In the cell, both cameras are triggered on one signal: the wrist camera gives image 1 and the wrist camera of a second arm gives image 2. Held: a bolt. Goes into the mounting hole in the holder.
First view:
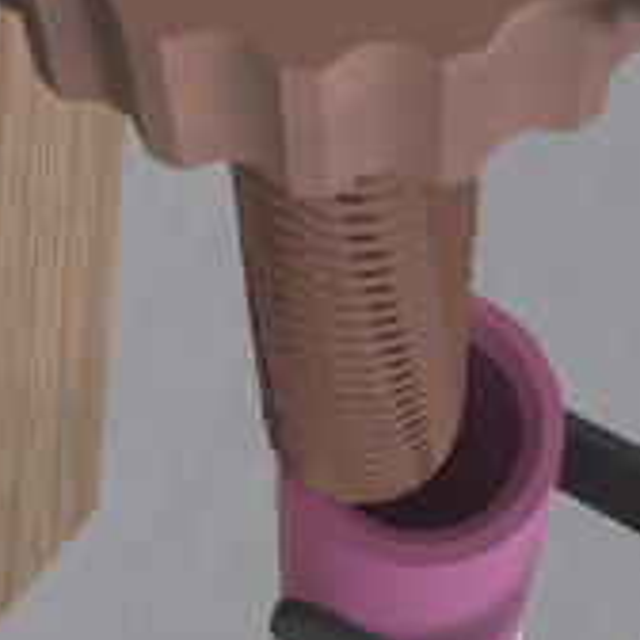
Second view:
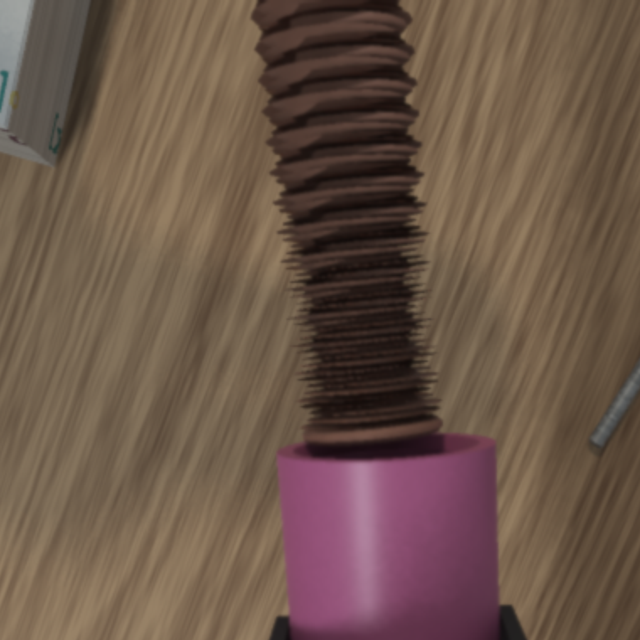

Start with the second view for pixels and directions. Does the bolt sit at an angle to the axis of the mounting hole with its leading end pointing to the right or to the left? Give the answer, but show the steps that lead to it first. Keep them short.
Leading end at (373, 435)
50 mm back along its center line: (332, 29)
If it were straight, that would be at (351, 27)
The difference has a component of 19.0 px to the left
At about 8.11 px/mm, that's 19.0 / 8.11 = 2.3 mm
Its back end leans asin(2.3 / 50) = 3° that way, so its leading end points to the right
Answer: Right
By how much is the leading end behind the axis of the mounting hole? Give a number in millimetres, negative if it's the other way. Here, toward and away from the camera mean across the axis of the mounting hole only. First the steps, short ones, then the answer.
The second view: leading end at (373, 435), mounting hole at (386, 445)
The first view: leading end at (362, 407), mounting hole at (419, 419)
Let g be the gap along the axis, d the offset away from the second view's camera, and s the offset to the right in the second view
s ≈ -1.7 mm
In the second view it looks 1.4 mm out along the axis: 0.99 g + 0.13 d = 1.4
In the first view it looks -5.8 mm across the axis (right is positive): -0.94 d + 0.34 s = -5.8
Solving: g = 0.7 mm, d = 5.6 mm
Answer: 5.6
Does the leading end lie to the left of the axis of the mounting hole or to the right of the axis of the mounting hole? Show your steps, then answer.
Leading end at (373, 435), mounting hole at (386, 445)
Gap along the axis ≈ 0.8 mm
Pushed straight in, it lands at (373, 441)
Its miss has a component of 12.5 px to the left
Scale that way ≈ 7.45 px/mm
Offset = 12.5 / 7.45 = 1.7 mm
Answer: Left
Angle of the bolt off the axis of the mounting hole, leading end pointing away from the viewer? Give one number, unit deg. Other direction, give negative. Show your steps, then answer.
Leading end at (373, 435)
50 mm back along its center line: (332, 29)
If it were straight, that would be at (351, 27)
The difference has a component of 0.9 px away from the viewer
At about 2.11 px/mm, that's 0.9 / 2.11 = 0.4 mm
Its back end leans asin(0.4 / 50) = 0° that way
Answer: 0
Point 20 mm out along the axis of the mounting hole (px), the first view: (428, 341)
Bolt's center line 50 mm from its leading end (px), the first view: (356, 206)
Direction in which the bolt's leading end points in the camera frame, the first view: [0.00, 0.57, 0.82]
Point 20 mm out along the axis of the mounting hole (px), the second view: (378, 287)
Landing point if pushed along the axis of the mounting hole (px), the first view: (362, 409)
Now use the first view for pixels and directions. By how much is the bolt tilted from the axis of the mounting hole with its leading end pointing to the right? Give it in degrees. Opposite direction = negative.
1
